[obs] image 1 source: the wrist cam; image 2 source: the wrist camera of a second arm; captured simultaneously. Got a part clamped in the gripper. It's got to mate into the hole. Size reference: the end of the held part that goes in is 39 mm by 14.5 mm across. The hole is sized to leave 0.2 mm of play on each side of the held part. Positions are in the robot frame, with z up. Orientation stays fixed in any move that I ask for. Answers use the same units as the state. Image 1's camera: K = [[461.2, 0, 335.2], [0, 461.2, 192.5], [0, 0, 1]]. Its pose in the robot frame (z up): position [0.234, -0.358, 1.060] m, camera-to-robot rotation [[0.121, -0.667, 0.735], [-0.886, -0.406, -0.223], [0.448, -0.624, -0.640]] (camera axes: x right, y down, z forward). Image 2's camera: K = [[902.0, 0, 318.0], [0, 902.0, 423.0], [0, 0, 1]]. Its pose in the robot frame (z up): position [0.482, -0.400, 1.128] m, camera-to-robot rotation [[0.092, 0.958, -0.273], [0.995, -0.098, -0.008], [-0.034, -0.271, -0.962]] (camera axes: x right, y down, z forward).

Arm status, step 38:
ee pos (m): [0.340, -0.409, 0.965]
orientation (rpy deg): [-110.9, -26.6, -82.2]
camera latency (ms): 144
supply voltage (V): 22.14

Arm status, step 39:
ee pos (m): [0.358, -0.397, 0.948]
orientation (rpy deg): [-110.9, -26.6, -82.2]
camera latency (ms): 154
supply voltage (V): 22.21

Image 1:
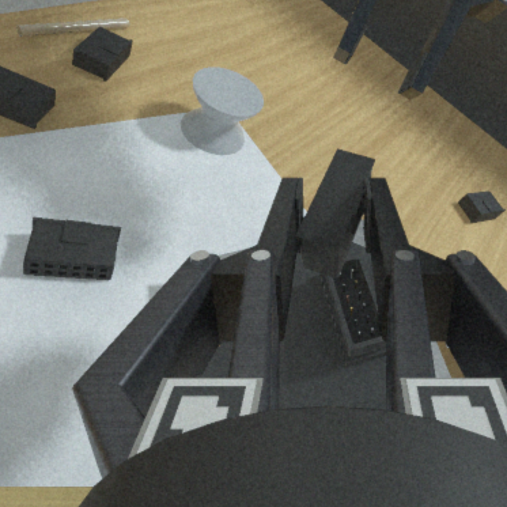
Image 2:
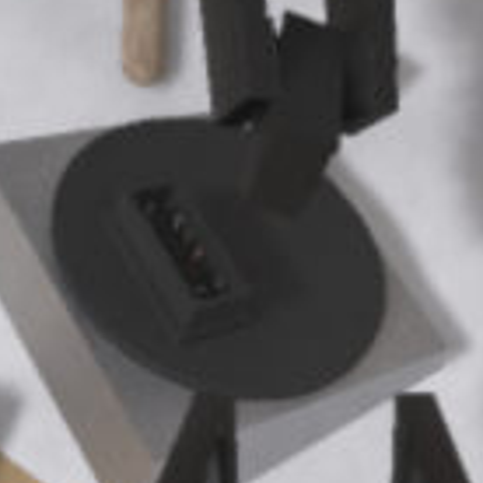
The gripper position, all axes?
[0.358, -0.397, 0.948]
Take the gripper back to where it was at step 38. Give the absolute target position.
[0.340, -0.409, 0.965]
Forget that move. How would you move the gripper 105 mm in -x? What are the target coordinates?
[0.253, -0.397, 0.948]
